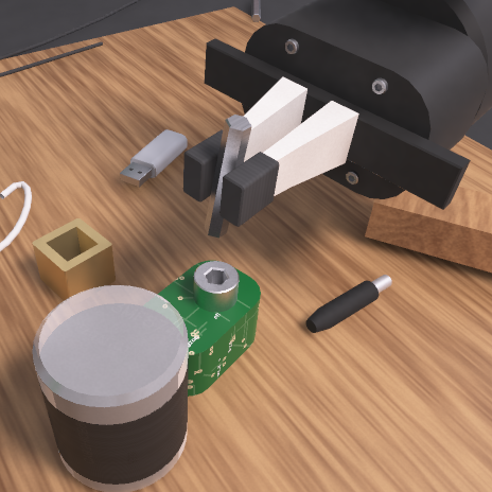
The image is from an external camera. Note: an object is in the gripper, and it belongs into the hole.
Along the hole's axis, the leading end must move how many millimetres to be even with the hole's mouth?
20.2 mm
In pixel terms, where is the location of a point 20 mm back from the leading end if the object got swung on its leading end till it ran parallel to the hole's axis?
(217, 180)
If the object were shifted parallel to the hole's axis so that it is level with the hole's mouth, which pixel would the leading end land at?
(213, 274)
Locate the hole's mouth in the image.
(216, 275)
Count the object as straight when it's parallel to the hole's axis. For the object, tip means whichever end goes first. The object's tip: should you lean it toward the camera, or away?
toward
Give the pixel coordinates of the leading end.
(215, 230)
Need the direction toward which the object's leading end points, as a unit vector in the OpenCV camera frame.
[-0.13, 0.67, 0.73]
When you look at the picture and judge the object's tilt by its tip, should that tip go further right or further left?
The tip should go further right.
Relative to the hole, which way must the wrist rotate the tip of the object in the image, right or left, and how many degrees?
Right, 7 degrees
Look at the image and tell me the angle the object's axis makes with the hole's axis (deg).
8
